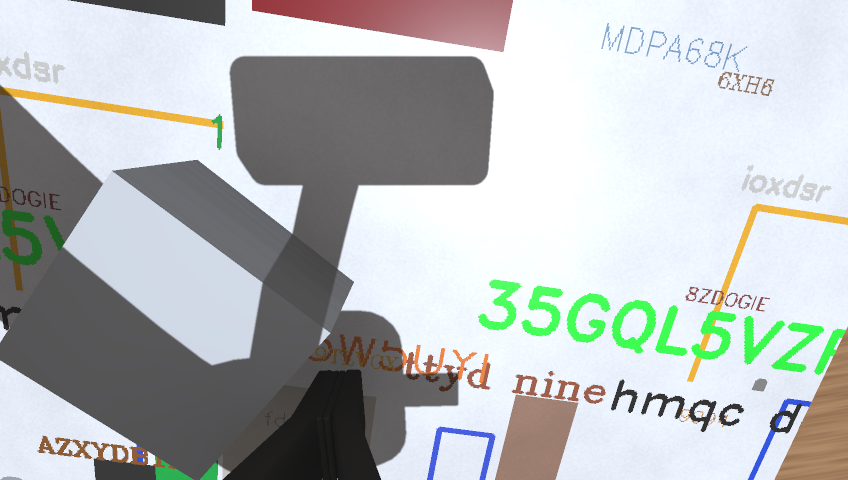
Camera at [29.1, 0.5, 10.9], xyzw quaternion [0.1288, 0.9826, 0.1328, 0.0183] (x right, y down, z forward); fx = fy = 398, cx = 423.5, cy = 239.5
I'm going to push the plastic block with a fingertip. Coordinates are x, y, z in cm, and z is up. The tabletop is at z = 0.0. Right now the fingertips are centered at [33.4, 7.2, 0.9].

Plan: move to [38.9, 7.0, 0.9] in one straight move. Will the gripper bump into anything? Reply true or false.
true

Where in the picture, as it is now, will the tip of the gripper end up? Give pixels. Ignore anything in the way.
[167, 435]

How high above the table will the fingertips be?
0.9 cm
